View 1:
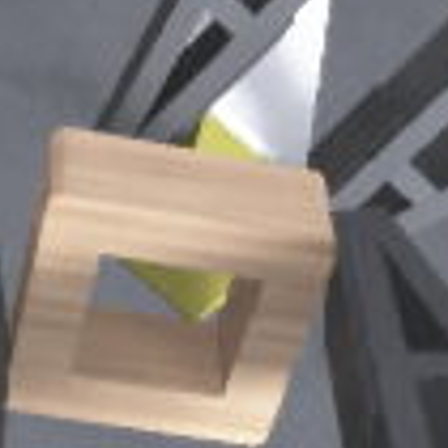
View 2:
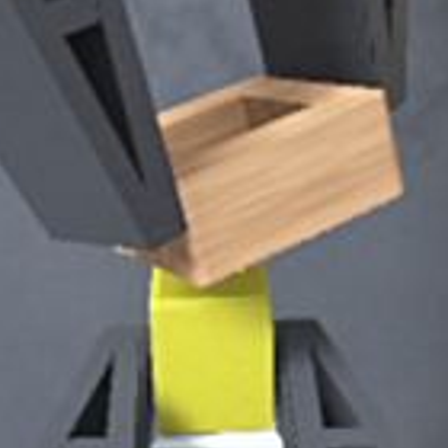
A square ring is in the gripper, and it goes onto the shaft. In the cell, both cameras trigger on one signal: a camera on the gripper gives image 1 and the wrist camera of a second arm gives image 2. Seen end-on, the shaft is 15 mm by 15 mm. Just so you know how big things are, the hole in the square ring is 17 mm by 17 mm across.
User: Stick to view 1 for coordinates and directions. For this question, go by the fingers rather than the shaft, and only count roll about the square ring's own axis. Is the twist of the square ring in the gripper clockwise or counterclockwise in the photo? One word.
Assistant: clockwise
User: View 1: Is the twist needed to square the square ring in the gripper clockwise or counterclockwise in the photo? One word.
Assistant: counterclockwise
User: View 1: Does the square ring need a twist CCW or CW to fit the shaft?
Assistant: It needs a 29° twist CW.
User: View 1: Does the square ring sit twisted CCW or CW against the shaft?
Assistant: It sits twisted 29° CCW.
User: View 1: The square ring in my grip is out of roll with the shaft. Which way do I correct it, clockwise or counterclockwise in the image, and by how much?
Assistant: Clockwise, by 29°.
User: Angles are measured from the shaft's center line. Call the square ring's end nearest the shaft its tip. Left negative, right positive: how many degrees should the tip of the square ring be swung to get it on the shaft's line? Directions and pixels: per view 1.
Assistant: 11°
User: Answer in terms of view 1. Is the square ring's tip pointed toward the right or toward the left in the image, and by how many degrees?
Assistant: Toward the left, 11°
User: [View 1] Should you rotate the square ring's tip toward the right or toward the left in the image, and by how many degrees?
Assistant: Toward the right, 11°
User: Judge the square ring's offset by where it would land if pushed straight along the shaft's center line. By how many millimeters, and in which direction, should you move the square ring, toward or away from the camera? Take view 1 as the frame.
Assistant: 3.7 mm away from the camera
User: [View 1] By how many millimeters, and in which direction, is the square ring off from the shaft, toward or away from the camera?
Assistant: 3.7 mm toward the camera
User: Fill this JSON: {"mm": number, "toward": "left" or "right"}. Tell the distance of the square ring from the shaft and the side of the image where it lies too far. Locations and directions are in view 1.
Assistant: {"mm": 3.2, "toward": "left"}
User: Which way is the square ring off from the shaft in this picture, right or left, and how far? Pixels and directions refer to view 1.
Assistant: Left, 3.2 mm
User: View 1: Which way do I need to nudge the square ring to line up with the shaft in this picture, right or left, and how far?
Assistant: Right, 3.2 mm
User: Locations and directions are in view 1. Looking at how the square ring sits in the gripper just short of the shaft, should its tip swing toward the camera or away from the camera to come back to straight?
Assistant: Its tip should swing 6° away from the camera.
